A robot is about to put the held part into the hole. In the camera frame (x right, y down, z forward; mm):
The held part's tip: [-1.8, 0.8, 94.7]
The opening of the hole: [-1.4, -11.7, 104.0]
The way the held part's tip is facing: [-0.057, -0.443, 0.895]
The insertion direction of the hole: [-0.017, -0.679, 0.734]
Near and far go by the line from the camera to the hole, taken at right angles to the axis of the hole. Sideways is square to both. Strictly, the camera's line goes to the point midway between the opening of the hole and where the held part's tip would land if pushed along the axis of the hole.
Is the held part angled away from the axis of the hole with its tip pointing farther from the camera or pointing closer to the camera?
farther
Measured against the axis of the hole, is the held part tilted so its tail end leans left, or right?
right
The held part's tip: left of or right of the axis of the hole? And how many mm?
left, 0.7 mm
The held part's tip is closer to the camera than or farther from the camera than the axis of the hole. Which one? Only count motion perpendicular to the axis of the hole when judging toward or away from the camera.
farther
